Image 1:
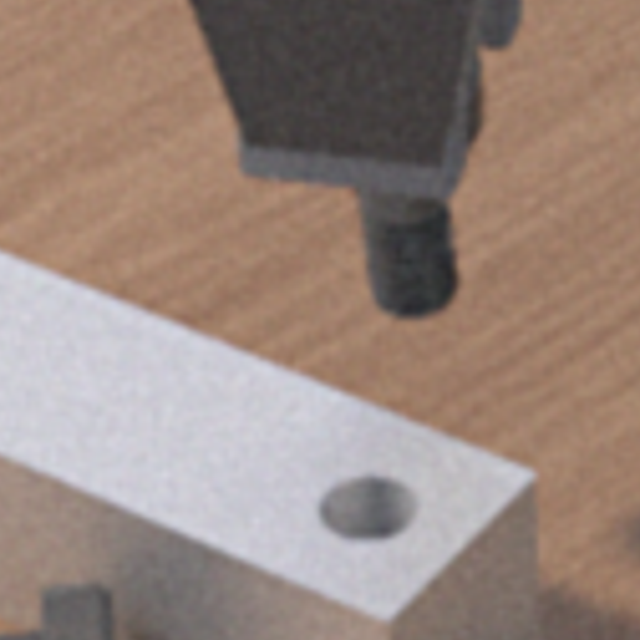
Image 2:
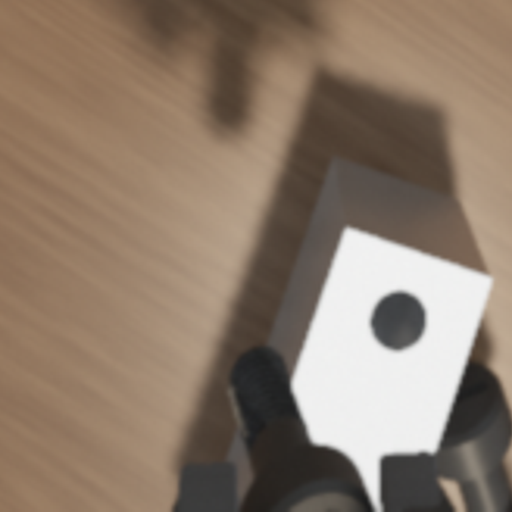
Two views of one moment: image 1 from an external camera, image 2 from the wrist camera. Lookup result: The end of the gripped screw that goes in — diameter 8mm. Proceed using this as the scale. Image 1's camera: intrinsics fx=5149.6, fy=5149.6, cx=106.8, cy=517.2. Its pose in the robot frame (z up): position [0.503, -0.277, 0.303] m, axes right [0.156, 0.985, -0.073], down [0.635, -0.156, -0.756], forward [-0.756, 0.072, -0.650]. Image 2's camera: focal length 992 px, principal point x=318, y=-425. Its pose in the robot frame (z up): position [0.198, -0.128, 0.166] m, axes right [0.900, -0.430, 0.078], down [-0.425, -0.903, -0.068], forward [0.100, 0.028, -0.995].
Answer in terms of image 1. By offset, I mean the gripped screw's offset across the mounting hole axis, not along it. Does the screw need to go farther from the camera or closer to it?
Closer to the camera, by 19.6 mm.
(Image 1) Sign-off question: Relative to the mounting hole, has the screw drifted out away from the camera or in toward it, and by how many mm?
Out away from the camera, 19.6 mm
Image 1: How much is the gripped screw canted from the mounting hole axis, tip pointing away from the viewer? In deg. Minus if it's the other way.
12
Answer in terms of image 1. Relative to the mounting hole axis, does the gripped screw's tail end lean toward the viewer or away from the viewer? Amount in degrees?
Toward, 12°
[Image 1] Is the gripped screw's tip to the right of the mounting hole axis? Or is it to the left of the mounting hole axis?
Right
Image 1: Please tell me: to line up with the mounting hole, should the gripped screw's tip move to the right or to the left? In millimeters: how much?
Left, 4.8 mm
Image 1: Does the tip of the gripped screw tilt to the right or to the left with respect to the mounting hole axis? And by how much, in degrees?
Right, 3°
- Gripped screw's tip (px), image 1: x=414, y=287
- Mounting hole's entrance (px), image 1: x=368, y=508
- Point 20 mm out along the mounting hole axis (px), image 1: x=358, y=323
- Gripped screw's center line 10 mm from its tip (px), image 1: x=405, y=212
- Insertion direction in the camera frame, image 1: [0.07, 0.76, 0.65]
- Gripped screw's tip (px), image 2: x=256, y=375
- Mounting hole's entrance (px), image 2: x=398, y=320
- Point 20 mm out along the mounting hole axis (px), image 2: x=424, y=432
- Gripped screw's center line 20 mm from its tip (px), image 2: x=297, y=499
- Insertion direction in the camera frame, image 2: [-0.08, 0.07, 0.99]
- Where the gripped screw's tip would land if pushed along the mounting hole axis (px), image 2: x=255, y=334
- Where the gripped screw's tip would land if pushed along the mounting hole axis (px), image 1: x=417, y=359
